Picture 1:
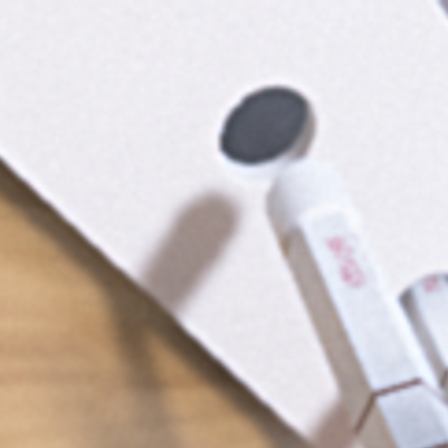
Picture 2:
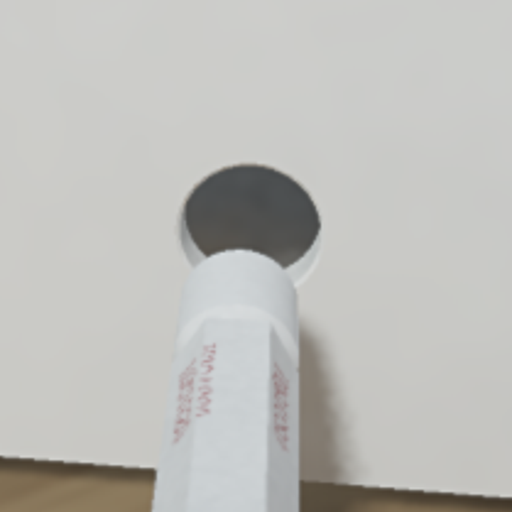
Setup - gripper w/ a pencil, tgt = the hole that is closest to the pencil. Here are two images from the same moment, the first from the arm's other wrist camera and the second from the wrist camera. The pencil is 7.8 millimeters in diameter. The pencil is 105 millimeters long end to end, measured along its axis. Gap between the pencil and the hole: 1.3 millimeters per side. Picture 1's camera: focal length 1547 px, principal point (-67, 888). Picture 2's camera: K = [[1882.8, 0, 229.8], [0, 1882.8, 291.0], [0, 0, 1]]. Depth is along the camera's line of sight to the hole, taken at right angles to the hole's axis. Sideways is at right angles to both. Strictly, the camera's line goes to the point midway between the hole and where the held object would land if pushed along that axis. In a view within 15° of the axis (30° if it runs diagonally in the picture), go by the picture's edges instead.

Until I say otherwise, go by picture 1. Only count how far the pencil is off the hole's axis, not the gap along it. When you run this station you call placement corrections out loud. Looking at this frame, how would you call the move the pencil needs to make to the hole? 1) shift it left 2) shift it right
1
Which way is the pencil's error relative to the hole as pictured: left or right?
Right
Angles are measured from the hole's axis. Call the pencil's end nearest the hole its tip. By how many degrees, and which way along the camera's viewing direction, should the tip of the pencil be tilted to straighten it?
2° away from the camera
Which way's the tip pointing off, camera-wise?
Toward the camera.
